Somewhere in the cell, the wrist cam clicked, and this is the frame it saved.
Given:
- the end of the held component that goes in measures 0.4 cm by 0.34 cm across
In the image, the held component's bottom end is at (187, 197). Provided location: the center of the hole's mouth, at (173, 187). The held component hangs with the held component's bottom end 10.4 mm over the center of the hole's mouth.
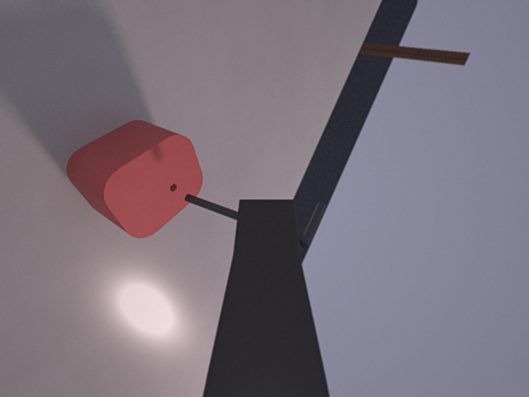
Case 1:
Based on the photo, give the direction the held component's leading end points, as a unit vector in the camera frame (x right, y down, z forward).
[-0.90, -0.29, 0.34]

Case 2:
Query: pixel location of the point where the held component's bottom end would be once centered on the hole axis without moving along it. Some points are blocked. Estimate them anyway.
(189, 195)

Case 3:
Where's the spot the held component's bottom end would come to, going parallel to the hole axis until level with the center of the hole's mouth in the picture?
(171, 189)

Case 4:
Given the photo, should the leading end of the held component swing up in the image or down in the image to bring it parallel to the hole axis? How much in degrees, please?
up, 6°

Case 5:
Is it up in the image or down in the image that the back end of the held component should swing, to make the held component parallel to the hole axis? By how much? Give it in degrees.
down, 6°

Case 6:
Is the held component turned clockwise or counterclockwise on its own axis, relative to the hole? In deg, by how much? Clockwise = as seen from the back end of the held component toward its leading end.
Unclear from this view: probably between 27° clockwise and 10° counterclockwise. A closer look or another angle would help.

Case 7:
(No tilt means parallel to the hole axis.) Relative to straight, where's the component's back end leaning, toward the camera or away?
It's leaning away from the camera.

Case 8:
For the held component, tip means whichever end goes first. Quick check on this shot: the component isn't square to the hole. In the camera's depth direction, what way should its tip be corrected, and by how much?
Away from the camera, 5°
